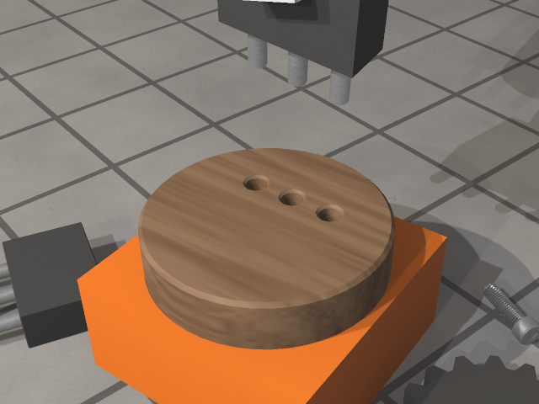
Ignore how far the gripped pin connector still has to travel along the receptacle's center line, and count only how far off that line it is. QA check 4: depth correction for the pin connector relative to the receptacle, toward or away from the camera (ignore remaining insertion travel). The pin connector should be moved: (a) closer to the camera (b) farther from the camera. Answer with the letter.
a
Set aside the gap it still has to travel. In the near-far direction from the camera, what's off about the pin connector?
It's too far from the camera.
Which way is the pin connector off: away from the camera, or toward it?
away
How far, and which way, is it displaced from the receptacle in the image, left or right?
1.1 mm right
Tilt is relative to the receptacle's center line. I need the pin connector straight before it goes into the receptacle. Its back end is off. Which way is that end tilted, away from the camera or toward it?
Toward the camera.
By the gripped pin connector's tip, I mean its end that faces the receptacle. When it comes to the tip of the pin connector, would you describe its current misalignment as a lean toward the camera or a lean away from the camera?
Away
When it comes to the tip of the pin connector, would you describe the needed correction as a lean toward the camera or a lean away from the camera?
Toward
